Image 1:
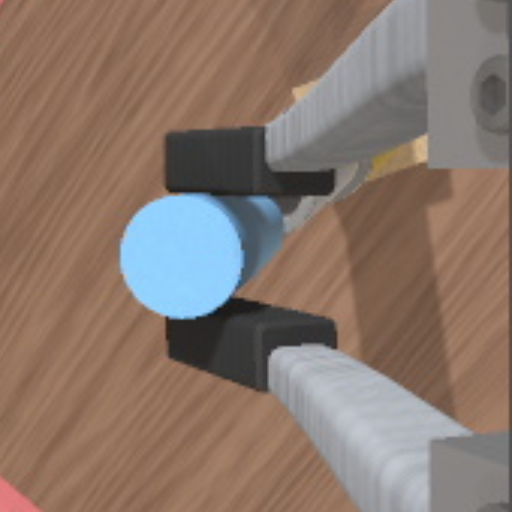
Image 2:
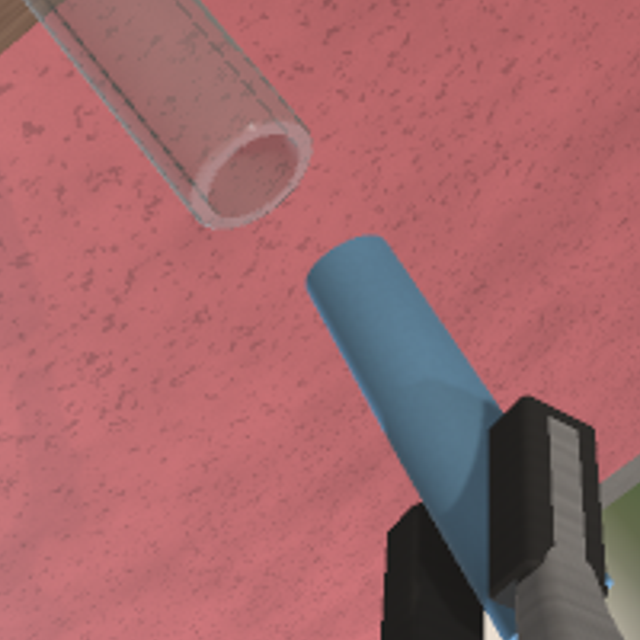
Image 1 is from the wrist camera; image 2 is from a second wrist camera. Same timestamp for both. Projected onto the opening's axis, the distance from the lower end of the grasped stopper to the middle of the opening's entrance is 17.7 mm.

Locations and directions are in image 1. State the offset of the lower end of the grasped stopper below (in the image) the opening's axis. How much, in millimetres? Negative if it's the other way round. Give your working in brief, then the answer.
Tip at (247, 228), opening at (261, 187)
Gap along the axis ≈ 17.7 mm
Pushed straight in, it lands at (273, 208)
Its miss has a component of 20.8 px down in the image
Scale that way ≈ 6.56 px/mm
Offset = 20.8 / 6.56 = 3.2 mm
So: +3.2

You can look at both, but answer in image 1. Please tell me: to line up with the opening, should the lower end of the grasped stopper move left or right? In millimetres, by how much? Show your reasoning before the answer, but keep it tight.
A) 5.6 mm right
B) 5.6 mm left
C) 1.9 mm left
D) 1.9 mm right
Tip at (247, 228), opening at (261, 187)
Gap along the axis ≈ 17.7 mm
Pushed straight in, it lands at (273, 208)
Its miss has a component of 12.7 px right
Scale that way ≈ 6.67 px/mm
Offset = 12.7 / 6.67 = 1.9 mm
So: C

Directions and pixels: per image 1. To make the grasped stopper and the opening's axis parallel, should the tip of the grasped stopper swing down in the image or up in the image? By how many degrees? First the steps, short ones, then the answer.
Tip at (247, 228)
30 mm back along its center line: (206, 245)
If it were straight, that would be at (187, 271)
The difference has a component of 27.5 px up in the image
At about 8.65 px/mm, that's 27.5 / 8.65 = 3.2 mm
Its rear end leans asin(3.2 / 30) = 6° that way, so its tip points down in the image
So: 6° up
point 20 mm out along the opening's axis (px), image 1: (229, 206)
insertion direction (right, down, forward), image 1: [0.41, -0.15, 0.90]
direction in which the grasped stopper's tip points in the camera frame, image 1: [0.35, -0.04, 0.94]
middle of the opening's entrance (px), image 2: (254, 177)
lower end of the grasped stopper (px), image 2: (346, 266)
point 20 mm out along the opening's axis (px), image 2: (356, 302)
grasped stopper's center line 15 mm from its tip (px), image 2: (414, 377)
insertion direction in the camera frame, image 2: [-0.61, -0.76, 0.24]
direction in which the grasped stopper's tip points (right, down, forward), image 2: [-0.50, -0.83, 0.23]
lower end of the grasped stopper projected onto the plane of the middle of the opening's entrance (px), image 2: (254, 154)

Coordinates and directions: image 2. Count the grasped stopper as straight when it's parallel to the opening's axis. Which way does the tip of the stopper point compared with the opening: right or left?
Right

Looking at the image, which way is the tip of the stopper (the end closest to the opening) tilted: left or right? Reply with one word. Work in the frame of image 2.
right
